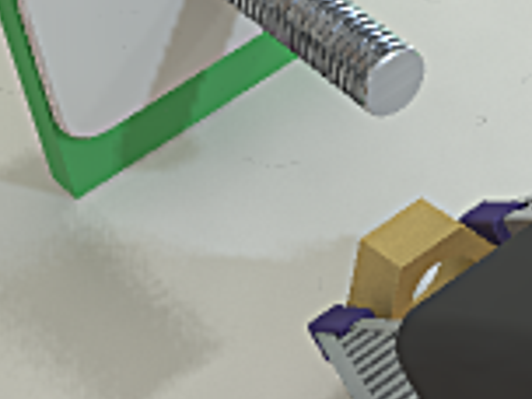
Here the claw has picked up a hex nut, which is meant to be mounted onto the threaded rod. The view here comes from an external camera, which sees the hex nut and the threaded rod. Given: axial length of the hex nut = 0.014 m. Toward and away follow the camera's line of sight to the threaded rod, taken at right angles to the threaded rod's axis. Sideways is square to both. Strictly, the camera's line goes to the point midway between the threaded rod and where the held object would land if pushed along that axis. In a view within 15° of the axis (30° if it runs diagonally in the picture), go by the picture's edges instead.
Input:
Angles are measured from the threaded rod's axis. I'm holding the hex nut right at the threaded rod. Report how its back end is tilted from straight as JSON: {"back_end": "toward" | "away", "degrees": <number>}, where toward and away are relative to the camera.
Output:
{"back_end": "toward", "degrees": 8}

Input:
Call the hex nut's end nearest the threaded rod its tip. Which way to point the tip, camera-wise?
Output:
Toward the camera.

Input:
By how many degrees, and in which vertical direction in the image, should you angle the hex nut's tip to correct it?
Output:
3° up

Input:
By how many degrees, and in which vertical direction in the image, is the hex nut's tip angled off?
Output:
3° down

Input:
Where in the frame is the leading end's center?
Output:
[405, 266]

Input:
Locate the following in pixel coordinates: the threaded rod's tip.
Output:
[395, 84]

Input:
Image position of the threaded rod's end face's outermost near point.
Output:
[378, 69]

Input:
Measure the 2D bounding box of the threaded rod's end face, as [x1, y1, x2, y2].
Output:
[366, 52, 424, 115]

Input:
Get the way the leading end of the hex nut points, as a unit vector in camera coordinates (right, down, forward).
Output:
[-0.67, -0.35, 0.65]

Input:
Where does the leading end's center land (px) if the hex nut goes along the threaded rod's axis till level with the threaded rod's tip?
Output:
[329, 202]

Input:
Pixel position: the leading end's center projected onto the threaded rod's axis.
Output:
[473, 144]

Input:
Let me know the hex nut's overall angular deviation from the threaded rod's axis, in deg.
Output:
9 degrees
